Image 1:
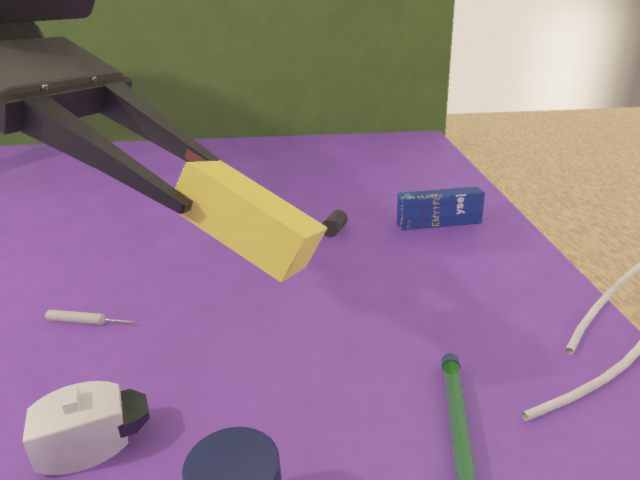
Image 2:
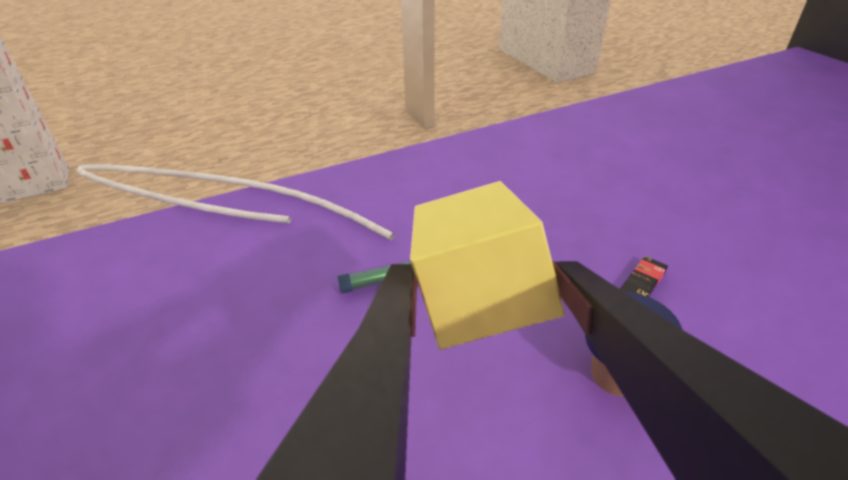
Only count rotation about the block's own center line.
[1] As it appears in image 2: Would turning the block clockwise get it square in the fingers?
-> Yes

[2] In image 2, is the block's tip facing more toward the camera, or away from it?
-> Away
